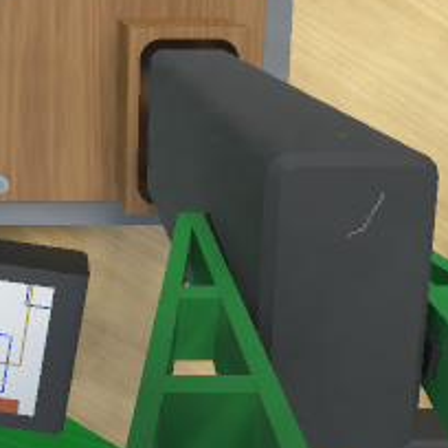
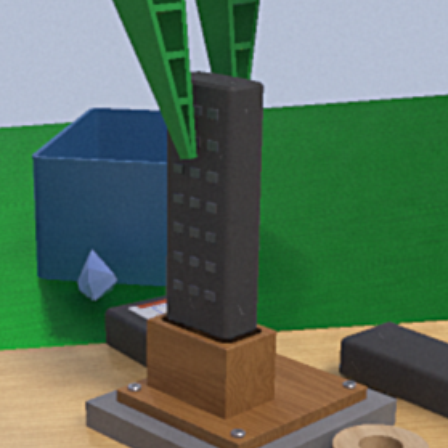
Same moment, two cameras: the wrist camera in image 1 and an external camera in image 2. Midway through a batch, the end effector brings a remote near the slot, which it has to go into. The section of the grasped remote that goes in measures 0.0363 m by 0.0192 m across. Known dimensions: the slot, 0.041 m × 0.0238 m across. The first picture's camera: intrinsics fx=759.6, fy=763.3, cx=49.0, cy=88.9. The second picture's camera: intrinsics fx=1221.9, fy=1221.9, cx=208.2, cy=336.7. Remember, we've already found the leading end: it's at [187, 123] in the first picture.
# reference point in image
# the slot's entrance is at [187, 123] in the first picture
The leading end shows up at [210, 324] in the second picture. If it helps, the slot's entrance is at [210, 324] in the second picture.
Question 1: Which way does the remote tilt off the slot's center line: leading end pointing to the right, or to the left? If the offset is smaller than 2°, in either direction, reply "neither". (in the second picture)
neither
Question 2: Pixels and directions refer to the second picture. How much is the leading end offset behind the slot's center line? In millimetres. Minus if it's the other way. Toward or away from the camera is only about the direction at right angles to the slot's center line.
0.0
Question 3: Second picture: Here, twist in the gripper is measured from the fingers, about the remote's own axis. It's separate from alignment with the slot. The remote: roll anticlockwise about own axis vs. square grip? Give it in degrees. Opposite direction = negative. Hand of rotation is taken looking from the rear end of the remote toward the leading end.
0.0
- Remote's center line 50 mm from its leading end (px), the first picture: [238, 183]
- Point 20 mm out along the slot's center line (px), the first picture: [204, 143]
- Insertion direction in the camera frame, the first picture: [0.00, -0.17, 0.99]
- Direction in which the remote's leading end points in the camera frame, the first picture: [0.00, -0.17, 0.99]
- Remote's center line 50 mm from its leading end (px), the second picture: [212, 206]
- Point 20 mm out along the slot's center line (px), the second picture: [211, 278]
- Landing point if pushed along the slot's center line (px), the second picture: [210, 324]
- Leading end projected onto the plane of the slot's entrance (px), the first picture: [187, 123]
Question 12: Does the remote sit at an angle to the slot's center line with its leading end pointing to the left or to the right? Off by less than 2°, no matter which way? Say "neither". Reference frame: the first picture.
neither
